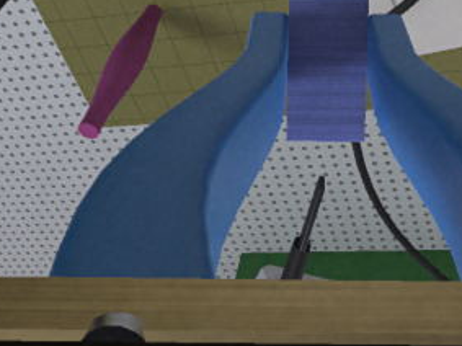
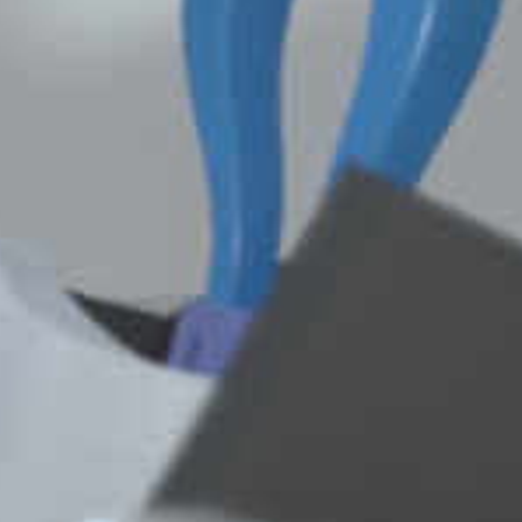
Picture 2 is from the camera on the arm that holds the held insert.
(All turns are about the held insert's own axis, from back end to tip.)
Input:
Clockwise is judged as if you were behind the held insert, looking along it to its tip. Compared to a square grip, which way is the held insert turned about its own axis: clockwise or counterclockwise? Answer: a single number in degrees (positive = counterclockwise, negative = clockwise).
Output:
21
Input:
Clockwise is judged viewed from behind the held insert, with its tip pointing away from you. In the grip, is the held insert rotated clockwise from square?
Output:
No
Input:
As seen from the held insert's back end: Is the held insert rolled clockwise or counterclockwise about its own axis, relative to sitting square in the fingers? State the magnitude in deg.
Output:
Counterclockwise, 21°
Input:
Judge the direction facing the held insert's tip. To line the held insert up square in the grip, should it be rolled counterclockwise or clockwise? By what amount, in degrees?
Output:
Counterclockwise, 21°
